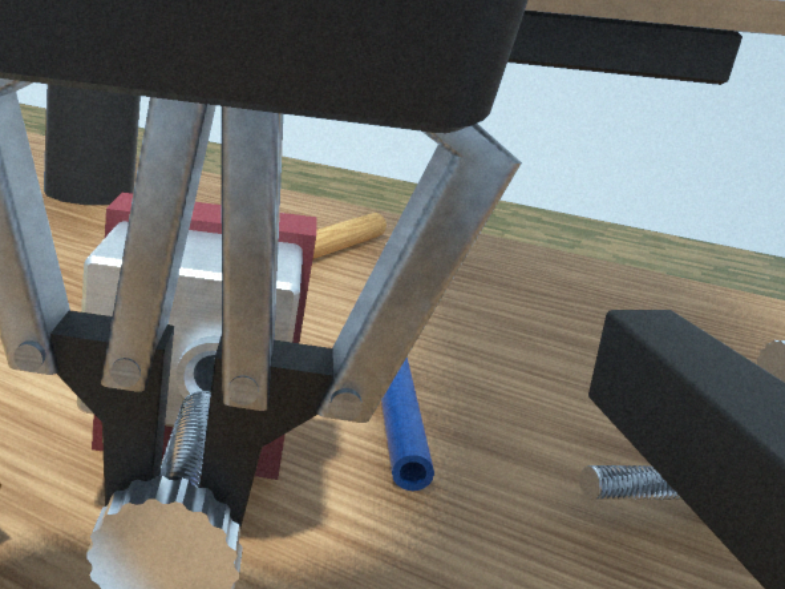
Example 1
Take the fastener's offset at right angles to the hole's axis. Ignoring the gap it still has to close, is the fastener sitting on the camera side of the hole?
Yes
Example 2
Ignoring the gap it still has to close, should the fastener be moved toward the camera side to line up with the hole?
No
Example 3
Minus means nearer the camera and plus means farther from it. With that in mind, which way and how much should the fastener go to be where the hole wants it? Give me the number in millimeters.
+2.0 mm
